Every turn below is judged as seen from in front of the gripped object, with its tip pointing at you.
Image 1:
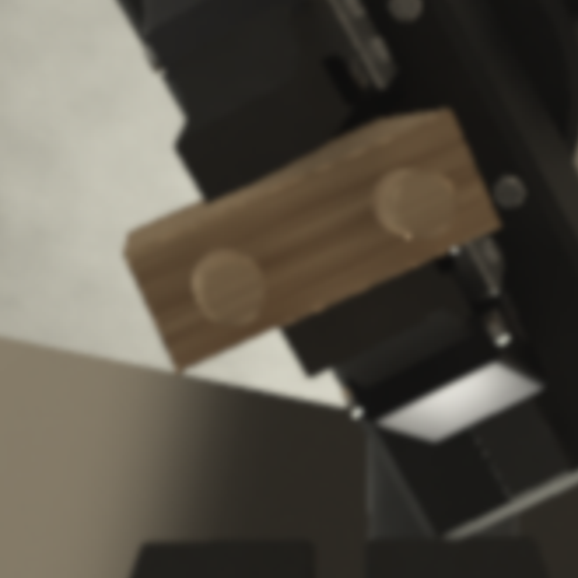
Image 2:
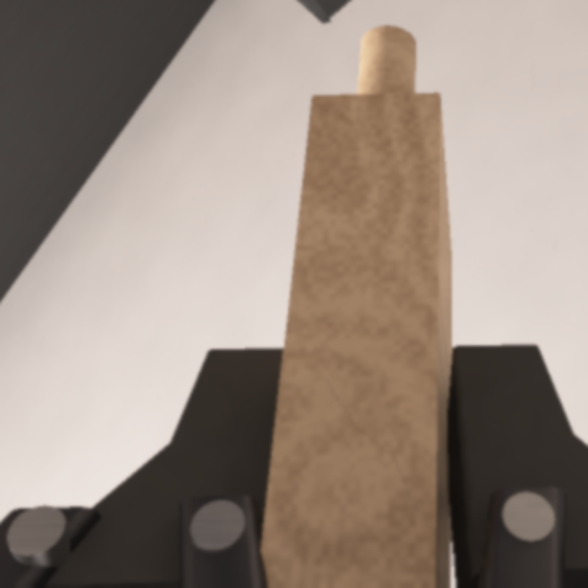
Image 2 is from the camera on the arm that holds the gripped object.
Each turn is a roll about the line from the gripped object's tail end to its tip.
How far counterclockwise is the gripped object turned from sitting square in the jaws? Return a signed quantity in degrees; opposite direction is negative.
-6

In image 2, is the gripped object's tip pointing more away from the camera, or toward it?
Away
